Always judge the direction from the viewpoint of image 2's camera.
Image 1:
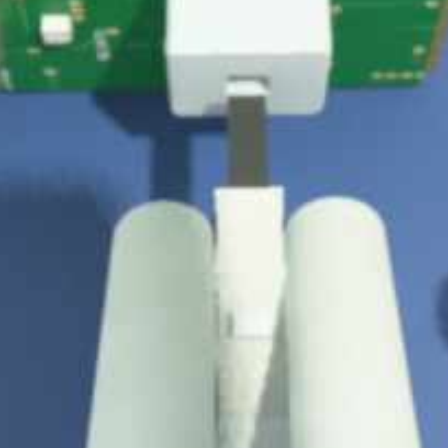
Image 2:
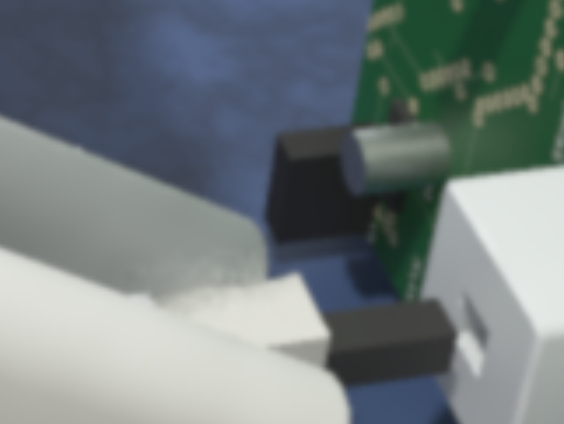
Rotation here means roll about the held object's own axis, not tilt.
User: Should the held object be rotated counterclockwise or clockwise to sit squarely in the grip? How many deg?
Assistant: 1° counterclockwise
